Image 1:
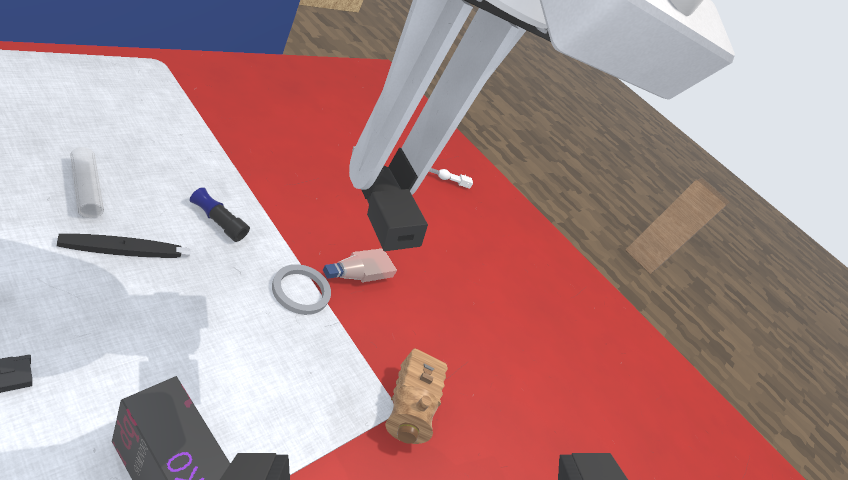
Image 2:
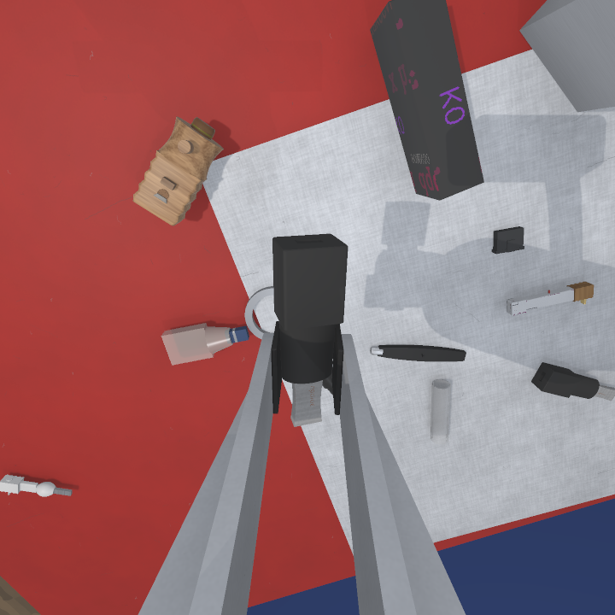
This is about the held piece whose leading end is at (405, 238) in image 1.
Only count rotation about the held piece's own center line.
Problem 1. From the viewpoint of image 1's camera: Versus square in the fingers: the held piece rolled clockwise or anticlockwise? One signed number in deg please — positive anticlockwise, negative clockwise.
17.1

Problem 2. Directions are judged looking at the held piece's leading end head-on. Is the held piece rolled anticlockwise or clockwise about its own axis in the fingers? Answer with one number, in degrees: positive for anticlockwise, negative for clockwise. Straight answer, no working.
17.1

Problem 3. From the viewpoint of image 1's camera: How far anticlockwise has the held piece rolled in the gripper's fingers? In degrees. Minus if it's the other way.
17.1

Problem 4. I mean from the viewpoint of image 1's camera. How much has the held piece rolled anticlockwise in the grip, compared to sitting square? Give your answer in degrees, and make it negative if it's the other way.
17.1
